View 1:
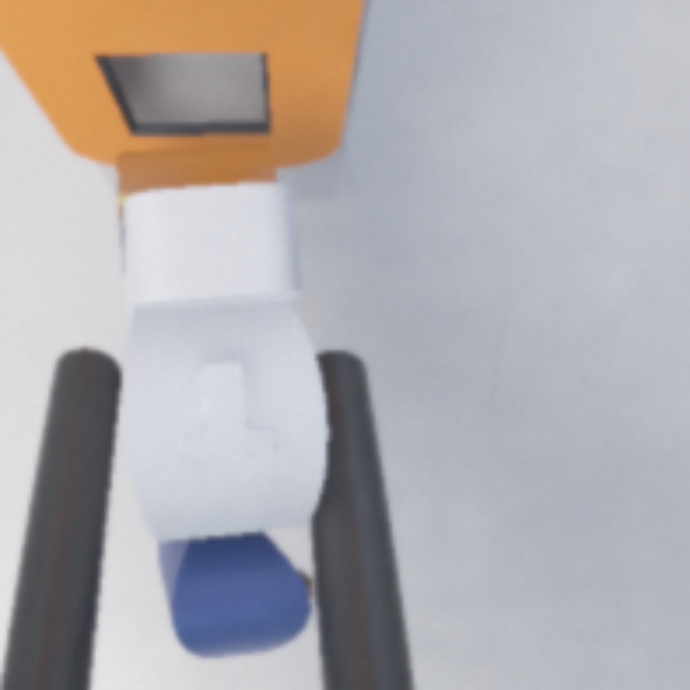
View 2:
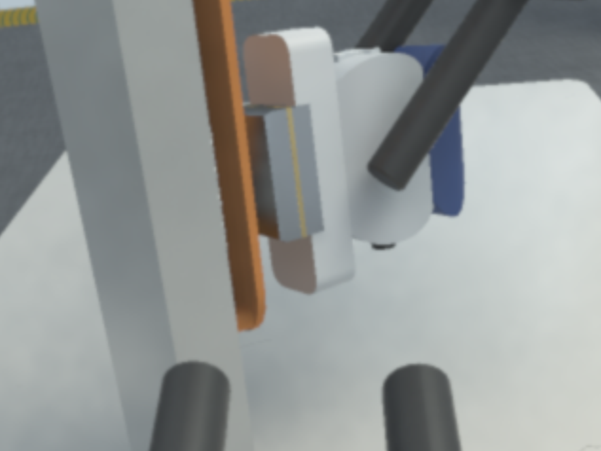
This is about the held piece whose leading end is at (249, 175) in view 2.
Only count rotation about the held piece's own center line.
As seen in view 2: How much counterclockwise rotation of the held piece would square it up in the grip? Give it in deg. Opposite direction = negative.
-5
